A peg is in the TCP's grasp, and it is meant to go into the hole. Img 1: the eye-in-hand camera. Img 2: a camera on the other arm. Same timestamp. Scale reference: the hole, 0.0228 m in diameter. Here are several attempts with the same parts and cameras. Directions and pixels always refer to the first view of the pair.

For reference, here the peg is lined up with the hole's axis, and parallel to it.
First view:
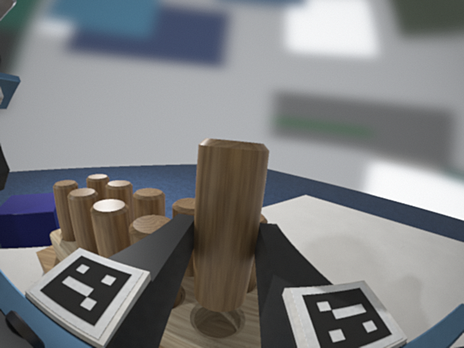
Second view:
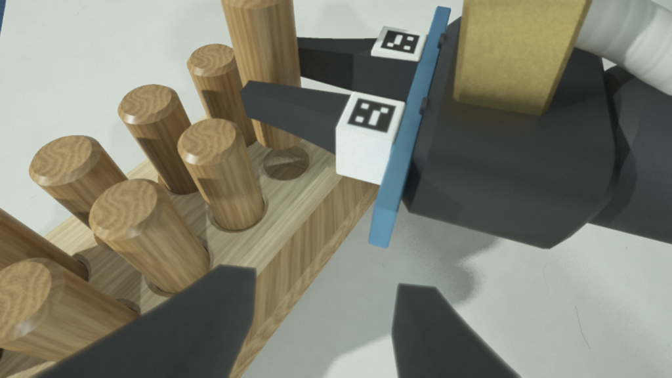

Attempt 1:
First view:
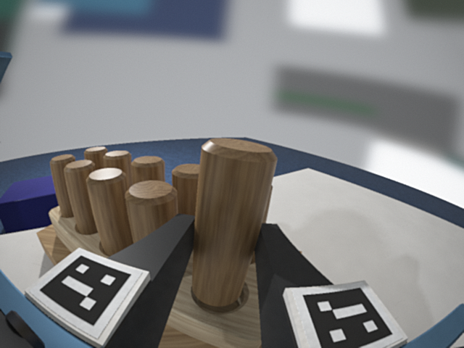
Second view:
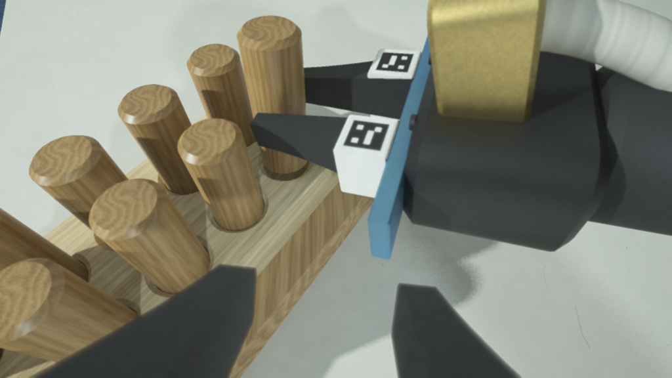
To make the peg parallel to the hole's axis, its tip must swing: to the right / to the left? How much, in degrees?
right, 3°

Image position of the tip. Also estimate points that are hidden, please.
(216,288)

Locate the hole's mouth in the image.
(220,290)

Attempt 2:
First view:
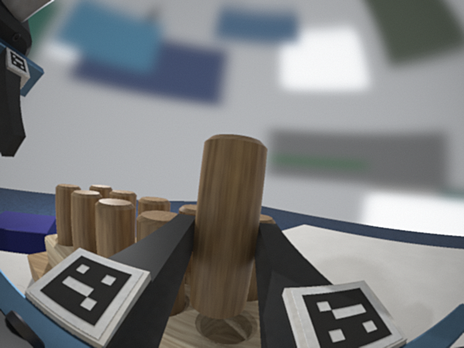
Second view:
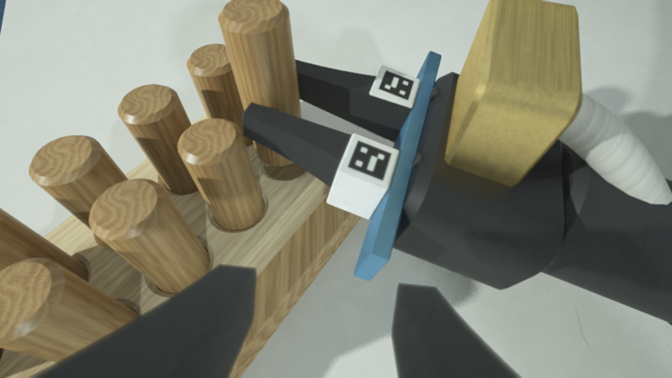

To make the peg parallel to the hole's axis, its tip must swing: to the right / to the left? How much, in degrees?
right, 1°

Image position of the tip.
(217,304)

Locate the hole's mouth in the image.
(226,323)
